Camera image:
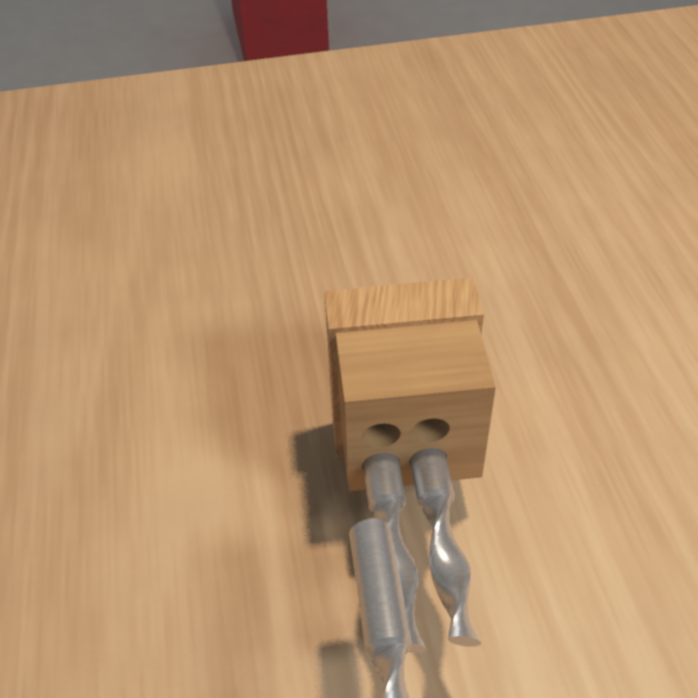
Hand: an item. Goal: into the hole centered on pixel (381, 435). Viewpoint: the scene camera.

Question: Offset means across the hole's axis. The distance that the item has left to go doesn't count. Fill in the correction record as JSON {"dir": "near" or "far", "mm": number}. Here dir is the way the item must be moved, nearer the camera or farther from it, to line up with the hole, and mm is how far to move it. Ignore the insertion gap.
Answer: {"dir": "far", "mm": 5.5}

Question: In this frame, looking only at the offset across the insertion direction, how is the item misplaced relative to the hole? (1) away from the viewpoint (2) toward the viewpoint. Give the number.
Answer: 2

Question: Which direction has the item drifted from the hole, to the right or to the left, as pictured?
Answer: It has drifted to the left.

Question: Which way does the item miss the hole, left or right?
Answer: left

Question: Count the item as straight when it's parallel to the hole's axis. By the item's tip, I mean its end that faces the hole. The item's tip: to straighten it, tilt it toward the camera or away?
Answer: Toward, by 2.4°.

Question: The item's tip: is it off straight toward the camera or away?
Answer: Away, by 2.4°.

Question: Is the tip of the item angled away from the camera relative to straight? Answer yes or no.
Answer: yes
